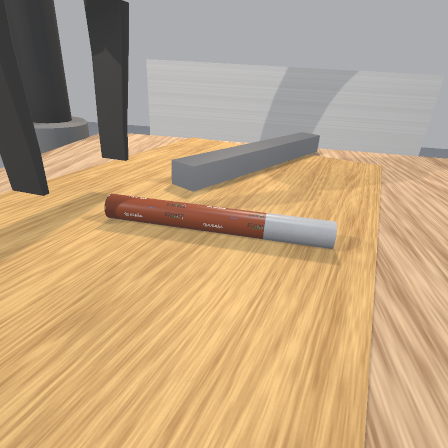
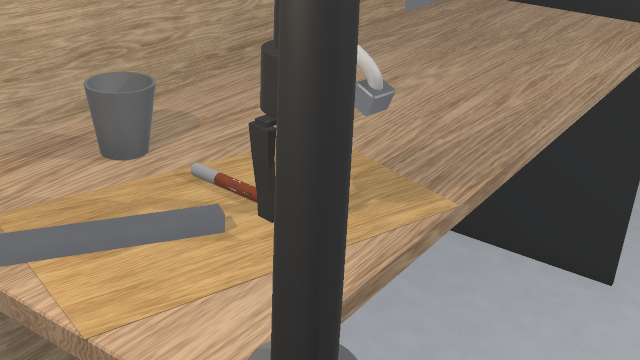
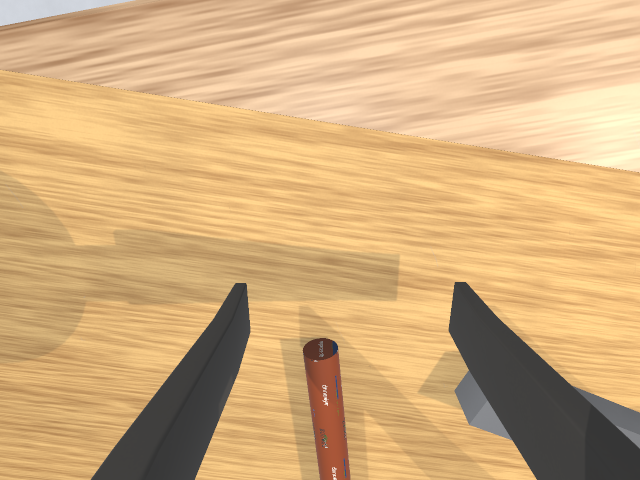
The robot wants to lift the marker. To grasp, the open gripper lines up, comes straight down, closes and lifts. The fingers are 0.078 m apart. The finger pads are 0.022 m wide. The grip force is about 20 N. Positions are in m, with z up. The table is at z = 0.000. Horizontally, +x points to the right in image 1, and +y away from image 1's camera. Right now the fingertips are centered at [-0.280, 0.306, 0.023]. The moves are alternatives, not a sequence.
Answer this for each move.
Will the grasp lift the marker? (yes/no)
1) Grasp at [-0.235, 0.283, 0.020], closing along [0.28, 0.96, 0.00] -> no
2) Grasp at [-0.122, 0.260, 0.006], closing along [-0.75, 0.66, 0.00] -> no
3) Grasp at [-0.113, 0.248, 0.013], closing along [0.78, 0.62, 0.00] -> no
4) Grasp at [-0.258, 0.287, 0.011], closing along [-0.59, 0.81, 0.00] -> no
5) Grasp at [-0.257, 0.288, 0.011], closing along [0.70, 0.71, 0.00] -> no
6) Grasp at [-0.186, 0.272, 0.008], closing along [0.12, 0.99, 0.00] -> yes
